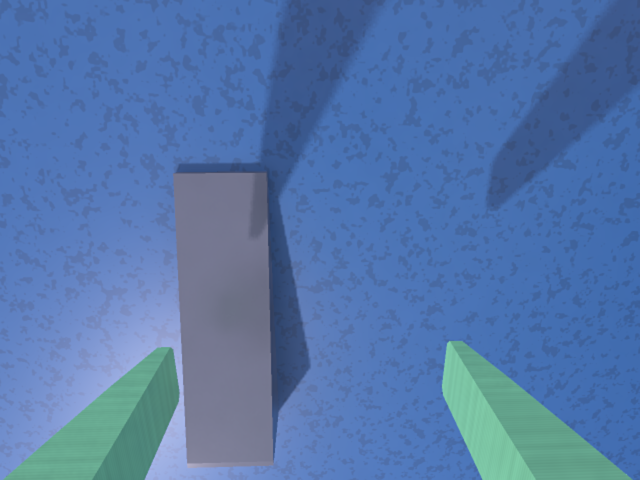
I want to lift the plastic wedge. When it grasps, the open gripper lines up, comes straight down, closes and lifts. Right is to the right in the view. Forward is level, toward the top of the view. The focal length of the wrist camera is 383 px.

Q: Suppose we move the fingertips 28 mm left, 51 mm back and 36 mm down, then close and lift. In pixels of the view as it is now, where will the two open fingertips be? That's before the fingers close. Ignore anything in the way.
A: (150, 421) and (330, 416)

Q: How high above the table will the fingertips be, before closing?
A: 6 mm

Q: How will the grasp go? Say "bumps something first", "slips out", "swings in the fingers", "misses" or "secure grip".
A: secure grip
